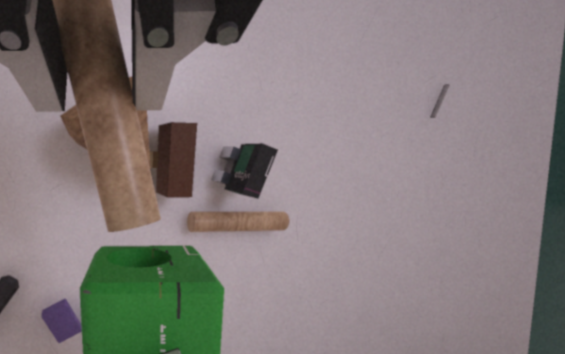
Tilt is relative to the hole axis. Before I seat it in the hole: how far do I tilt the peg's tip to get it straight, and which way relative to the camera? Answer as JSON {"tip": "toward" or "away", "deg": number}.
{"tip": "away", "deg": 5}
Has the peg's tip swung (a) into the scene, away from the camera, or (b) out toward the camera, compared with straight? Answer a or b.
b
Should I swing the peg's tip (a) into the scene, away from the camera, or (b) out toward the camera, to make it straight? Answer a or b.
a
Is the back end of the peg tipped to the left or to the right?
left
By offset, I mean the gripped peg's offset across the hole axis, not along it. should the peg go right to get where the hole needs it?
yes
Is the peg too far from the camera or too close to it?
Too far from the camera, by 13.8 mm.
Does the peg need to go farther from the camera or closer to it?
Closer to the camera, by 13.8 mm.
